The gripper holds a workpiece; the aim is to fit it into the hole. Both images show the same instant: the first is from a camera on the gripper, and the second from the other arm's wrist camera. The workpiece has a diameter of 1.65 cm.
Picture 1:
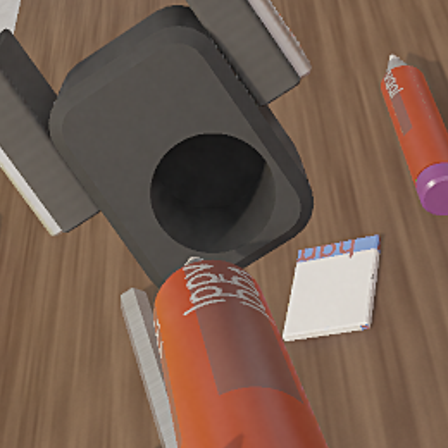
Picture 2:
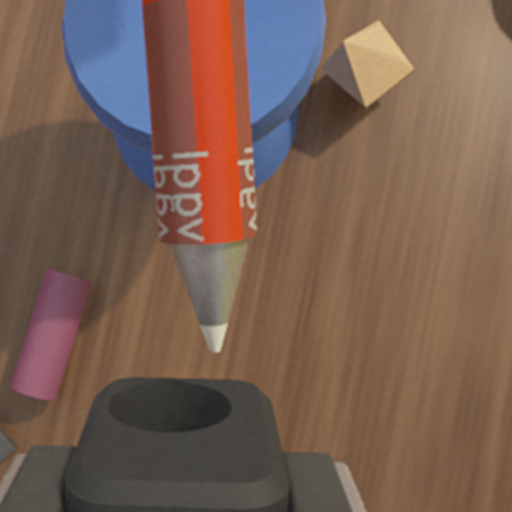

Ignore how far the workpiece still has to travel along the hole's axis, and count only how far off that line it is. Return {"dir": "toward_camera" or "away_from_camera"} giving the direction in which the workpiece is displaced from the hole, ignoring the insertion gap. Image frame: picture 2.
{"dir": "away_from_camera"}
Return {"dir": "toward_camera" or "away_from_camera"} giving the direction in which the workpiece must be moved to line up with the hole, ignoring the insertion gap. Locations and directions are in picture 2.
{"dir": "toward_camera"}
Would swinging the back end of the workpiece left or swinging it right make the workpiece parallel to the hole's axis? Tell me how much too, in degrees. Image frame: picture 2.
Right, 5°
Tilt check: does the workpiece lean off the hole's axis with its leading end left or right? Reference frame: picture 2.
Right
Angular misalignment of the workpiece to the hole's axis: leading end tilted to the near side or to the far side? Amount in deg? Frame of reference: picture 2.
Near side, 3°
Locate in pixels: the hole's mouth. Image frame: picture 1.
(212, 193)
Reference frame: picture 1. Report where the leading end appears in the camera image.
(193, 261)
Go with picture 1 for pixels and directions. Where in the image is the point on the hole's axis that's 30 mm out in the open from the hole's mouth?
(219, 261)
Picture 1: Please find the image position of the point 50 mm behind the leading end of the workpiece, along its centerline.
(241, 419)
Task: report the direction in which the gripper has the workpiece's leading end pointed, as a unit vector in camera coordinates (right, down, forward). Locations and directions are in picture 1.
[-0.04, -0.18, 0.98]
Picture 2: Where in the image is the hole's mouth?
(169, 405)
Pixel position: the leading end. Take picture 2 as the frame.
(215, 350)
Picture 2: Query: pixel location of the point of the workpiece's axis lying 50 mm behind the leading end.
(196, 54)
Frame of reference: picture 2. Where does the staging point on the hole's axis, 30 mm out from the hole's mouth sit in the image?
(171, 230)
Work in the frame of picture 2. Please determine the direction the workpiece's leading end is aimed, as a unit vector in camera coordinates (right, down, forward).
[0.07, 0.98, 0.17]
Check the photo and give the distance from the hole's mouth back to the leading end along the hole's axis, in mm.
8.0 mm
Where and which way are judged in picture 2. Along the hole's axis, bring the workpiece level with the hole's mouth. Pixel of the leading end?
(214, 393)
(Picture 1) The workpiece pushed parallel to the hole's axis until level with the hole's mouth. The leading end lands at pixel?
(193, 243)
